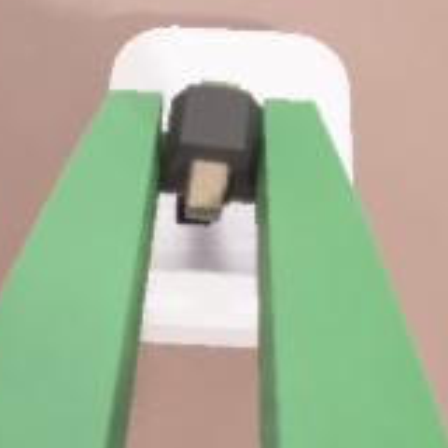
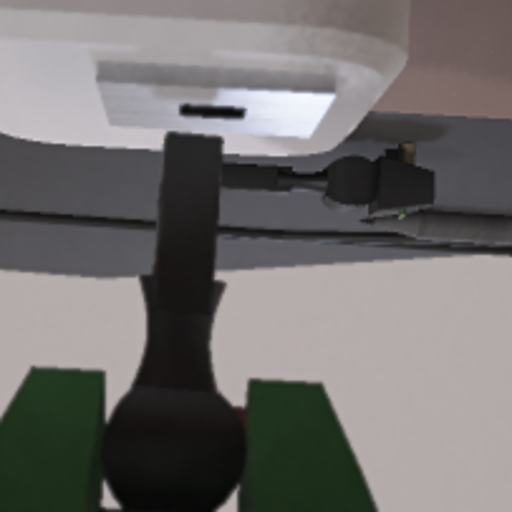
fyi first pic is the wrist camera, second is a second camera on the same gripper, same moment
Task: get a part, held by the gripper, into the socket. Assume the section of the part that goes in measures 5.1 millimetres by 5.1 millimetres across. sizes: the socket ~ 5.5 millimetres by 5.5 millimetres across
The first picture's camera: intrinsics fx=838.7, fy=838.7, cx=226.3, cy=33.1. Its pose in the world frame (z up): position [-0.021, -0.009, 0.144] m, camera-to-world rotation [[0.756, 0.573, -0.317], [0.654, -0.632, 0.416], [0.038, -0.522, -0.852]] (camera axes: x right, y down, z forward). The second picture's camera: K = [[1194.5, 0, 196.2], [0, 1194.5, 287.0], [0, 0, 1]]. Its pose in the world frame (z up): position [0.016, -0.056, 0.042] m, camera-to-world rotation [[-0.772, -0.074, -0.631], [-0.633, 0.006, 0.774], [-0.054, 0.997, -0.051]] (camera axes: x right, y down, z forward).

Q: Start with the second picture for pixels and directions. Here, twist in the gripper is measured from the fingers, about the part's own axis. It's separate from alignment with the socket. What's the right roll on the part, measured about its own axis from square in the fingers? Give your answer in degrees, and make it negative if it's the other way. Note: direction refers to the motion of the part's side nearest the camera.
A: 4
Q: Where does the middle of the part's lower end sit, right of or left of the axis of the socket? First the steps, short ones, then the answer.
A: Tip at (192, 142), socket at (212, 112)
Gap along the axis ≈ 2.9 mm
Pushed straight in, it lands at (194, 109)
Its miss has a component of 18.2 px left
Scale that way ≈ 11.37 px/mm
Offset = 18.2 / 11.37 = 1.6 mm
Final answer: Left
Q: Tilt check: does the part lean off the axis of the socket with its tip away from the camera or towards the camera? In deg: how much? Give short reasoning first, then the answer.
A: If it were straight, the part would be seen about 80° from end-on
It's seen about 72° from end-on
Its back end leans 80 - 72 = 8° towards the camera, so its tip points away from the camera
Final answer: 8° away
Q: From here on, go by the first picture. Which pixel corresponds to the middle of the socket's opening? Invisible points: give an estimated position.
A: (194, 206)
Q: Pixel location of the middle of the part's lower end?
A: (205, 204)
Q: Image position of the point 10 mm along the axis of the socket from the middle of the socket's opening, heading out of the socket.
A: (195, 182)
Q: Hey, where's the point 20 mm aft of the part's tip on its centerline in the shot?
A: (209, 171)
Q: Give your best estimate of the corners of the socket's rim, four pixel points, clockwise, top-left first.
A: (178, 188), (213, 190), (211, 225), (175, 223)
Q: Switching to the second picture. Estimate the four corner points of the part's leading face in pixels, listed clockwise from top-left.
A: (165, 130), (224, 135), (218, 153), (161, 148)
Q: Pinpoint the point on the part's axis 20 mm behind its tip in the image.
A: (176, 368)
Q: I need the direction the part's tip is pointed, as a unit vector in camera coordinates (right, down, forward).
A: [0.07, -0.98, 0.19]
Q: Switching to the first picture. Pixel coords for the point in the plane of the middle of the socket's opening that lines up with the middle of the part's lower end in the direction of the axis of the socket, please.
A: (205, 210)
